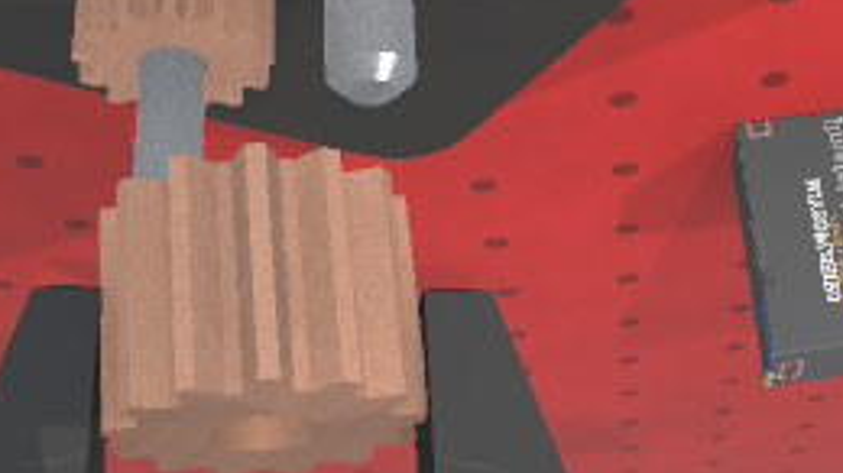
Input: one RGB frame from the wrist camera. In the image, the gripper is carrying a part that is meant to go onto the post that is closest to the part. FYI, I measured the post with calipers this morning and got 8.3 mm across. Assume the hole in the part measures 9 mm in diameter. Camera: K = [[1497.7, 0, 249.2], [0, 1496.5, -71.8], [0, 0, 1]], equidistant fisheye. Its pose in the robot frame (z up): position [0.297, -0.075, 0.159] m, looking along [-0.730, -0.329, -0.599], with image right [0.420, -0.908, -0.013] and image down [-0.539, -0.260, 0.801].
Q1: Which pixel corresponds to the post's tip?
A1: (371, 92)

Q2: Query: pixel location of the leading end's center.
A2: (252, 216)

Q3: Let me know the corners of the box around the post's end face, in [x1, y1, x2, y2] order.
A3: [345, 79, 397, 105]

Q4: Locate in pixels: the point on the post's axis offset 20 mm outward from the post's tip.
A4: (378, 296)

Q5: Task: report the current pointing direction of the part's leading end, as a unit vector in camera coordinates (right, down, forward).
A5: [-0.05, -0.80, 0.60]

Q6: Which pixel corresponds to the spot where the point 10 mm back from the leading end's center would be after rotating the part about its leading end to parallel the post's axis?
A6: (251, 326)

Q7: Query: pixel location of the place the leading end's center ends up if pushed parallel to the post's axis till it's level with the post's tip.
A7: (254, 76)

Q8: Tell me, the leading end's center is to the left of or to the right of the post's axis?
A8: left

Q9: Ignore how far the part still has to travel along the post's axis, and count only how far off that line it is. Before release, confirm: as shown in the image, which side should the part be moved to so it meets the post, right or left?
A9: Right

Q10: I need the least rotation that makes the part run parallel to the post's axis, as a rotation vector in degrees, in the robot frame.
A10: [-3, -2, 0]

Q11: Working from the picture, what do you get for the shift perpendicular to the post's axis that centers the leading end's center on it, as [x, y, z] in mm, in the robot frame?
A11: [2.0, -10.7, 0.0]

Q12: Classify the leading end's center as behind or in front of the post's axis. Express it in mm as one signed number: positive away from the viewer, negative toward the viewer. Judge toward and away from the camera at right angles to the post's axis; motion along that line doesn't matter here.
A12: -3

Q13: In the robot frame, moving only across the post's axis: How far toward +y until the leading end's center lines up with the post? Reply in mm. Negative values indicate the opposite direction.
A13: -11

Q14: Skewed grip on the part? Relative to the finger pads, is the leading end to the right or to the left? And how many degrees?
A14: 4° left
